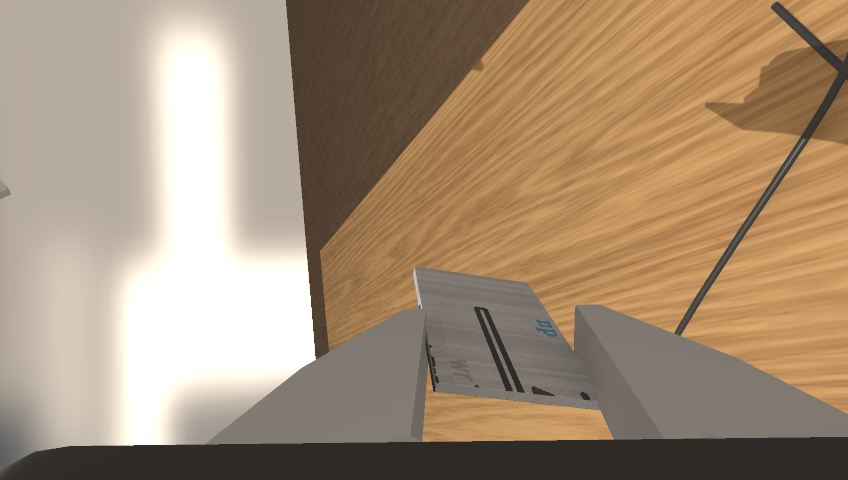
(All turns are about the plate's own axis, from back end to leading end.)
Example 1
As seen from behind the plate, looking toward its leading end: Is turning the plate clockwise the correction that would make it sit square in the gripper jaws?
no

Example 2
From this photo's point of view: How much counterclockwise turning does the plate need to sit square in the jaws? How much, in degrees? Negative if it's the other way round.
14

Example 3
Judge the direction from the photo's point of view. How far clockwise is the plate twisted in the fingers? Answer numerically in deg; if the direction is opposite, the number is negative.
14

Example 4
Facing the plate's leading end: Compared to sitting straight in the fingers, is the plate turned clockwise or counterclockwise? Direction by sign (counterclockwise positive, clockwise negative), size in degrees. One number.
14
